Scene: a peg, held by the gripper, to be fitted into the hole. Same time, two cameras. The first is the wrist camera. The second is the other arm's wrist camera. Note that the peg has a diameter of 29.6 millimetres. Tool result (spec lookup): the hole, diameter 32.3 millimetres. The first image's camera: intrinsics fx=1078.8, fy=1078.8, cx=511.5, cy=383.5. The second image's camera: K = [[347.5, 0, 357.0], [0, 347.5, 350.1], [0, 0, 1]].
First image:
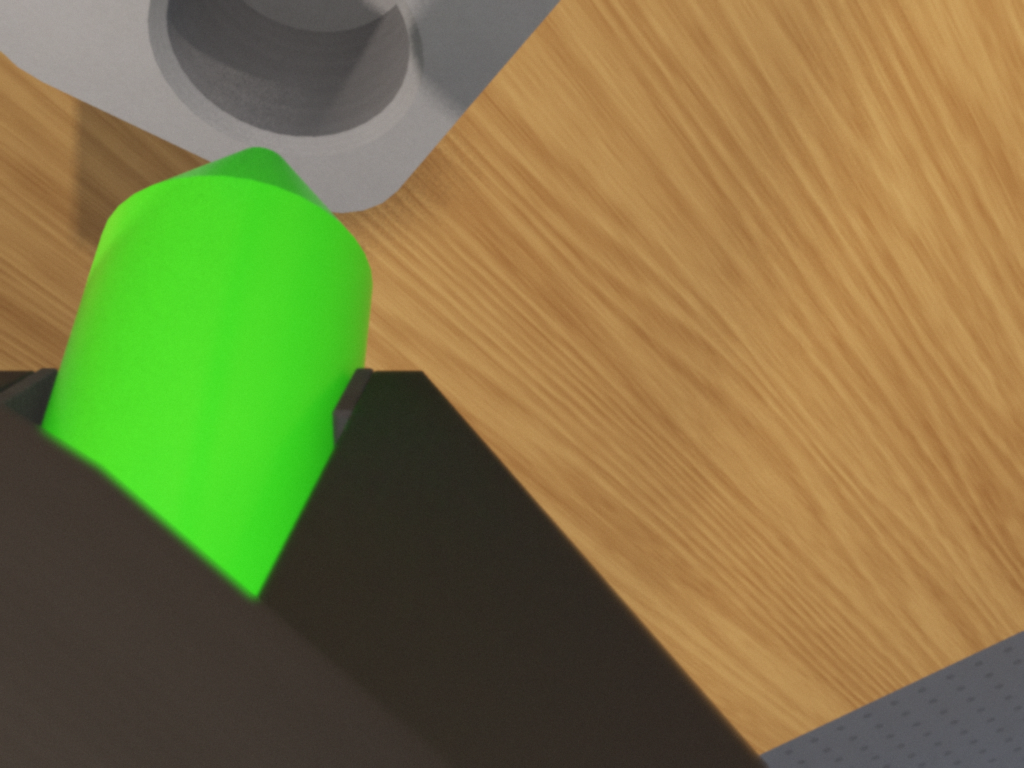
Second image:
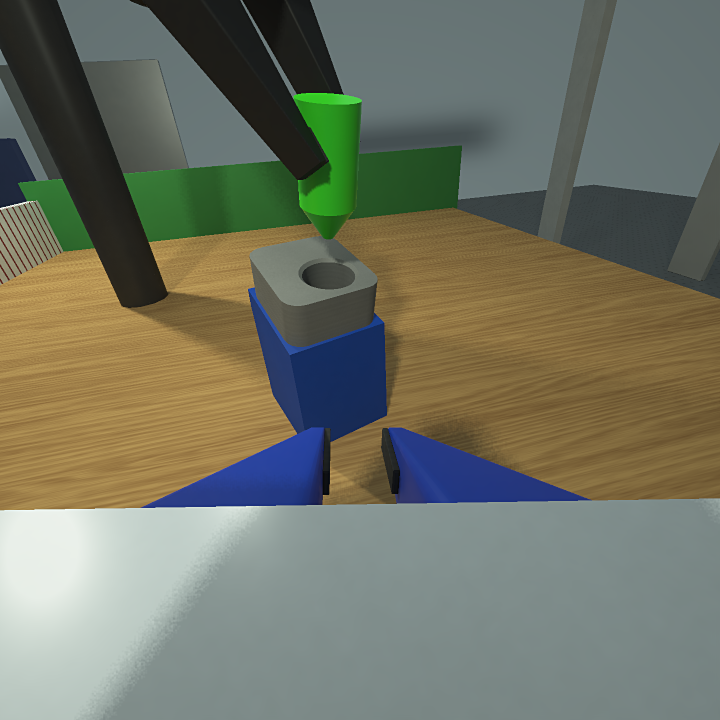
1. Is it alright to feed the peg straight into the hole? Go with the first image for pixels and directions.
Yes. It's lined up and straight, so guide it straight in.

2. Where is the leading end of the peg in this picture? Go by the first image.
[261, 167]

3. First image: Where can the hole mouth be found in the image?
[287, 52]

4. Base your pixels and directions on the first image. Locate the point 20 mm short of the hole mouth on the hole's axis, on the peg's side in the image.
[267, 152]

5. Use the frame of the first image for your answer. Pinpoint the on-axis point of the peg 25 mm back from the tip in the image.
[229, 325]

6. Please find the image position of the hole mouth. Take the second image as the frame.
[328, 272]

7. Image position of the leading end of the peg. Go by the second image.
[328, 236]

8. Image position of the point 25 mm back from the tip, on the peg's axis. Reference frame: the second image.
[328, 190]

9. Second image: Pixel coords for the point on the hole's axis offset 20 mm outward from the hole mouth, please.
[328, 241]

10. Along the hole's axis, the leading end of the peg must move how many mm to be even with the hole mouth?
22.8 mm

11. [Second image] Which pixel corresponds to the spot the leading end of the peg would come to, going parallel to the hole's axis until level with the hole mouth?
[328, 272]

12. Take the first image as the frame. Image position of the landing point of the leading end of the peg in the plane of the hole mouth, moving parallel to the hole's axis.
[285, 51]
